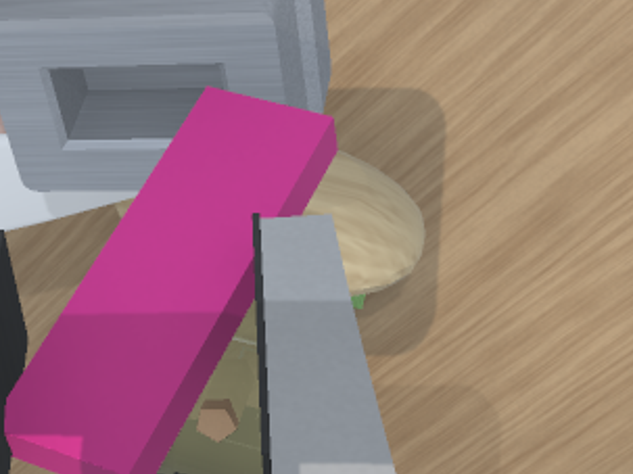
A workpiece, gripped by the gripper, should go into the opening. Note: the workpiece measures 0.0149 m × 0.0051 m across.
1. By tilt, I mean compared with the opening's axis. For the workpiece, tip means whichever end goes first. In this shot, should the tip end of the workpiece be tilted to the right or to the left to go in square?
It should be tilted to the left.
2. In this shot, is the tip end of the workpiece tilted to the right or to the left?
It's tilted to the right.
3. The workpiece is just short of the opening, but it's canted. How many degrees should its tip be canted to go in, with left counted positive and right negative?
+13°
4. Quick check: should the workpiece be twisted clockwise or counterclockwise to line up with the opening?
counterclockwise
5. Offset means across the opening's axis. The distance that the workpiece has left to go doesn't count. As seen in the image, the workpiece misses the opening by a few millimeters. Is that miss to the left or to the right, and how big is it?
To the right, 14.2 mm
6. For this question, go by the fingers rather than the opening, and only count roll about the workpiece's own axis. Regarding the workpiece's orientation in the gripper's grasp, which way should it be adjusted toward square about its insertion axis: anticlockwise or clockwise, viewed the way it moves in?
Clockwise
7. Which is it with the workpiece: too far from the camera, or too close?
Too close to the camera, 7.6 mm.
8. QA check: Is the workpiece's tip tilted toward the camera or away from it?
The tip is tilted 17° toward the camera.
